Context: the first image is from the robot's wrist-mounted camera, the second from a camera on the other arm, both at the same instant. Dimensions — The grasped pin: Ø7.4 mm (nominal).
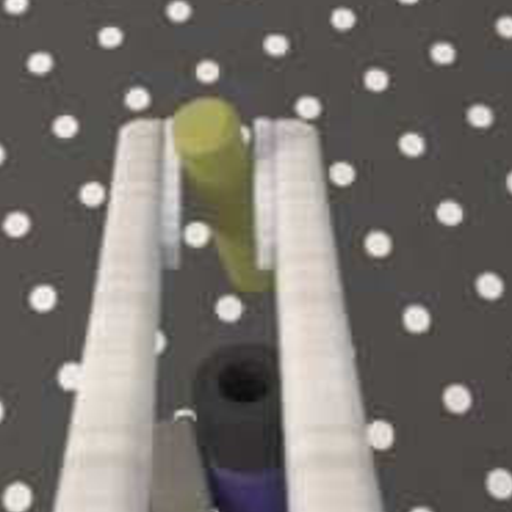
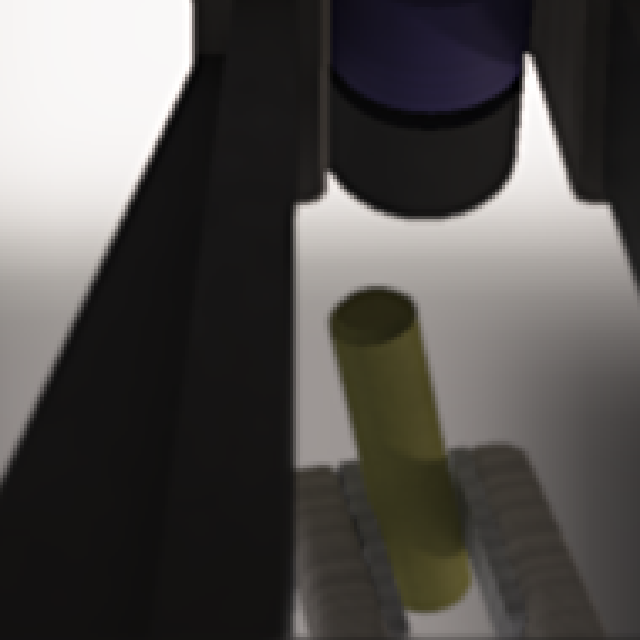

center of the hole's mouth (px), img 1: (244, 381)
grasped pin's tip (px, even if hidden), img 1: (257, 269)
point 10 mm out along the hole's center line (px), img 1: (239, 329)
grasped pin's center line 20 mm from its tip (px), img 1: (224, 181)
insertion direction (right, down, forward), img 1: [0.09, 0.84, 0.53]
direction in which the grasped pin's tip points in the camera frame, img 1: [0.22, 0.65, 0.73]
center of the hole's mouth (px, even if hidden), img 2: (420, 149)
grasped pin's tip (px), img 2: (370, 307)
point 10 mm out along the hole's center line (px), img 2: (415, 235)
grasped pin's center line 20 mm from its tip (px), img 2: (410, 492)
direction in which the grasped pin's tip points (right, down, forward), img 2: [-0.18, -0.85, -0.49]
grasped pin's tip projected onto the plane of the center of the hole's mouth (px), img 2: (376, 146)
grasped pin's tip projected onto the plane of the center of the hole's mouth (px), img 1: (267, 374)
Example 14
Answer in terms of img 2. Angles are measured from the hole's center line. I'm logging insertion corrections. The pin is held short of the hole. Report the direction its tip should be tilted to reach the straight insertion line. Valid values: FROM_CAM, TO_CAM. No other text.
TO_CAM
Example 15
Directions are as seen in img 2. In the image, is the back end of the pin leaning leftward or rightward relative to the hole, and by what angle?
Rightward, 12°
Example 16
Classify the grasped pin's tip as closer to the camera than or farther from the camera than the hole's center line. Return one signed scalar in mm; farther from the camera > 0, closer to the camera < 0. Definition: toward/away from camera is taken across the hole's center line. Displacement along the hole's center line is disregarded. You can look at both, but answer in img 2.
+0.1
